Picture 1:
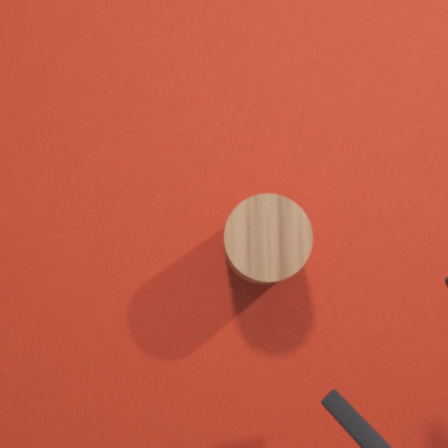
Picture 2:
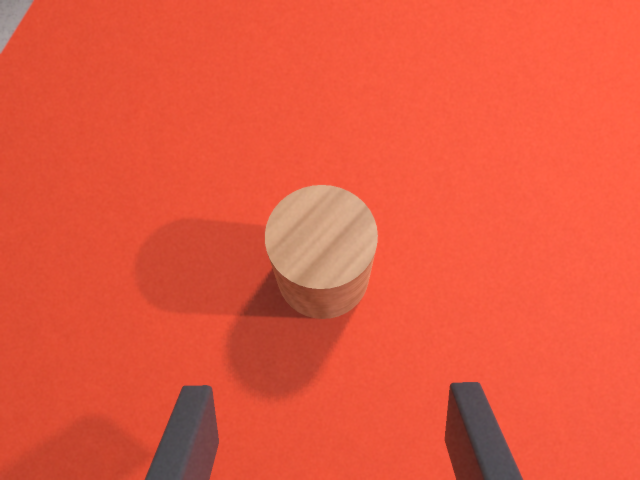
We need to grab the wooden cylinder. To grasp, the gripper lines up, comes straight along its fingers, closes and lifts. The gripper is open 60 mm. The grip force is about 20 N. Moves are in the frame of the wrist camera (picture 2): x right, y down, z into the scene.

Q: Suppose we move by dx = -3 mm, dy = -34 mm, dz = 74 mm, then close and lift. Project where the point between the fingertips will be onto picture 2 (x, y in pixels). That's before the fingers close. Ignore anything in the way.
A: (320, 266)

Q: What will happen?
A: It's held firmly, and lifts cleanly.

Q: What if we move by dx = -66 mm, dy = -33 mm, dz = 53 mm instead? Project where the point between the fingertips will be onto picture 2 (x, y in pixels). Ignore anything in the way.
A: (149, 273)

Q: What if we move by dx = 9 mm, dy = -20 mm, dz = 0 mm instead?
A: (366, 336)

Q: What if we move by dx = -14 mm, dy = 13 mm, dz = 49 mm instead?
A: (287, 401)

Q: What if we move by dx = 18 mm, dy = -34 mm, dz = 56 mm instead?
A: (374, 269)

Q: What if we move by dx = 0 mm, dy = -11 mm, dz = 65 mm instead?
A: (327, 328)

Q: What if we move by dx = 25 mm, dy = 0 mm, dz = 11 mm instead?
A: (420, 399)

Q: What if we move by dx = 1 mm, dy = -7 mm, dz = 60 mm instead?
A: (330, 339)

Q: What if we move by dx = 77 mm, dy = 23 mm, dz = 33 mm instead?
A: (563, 447)
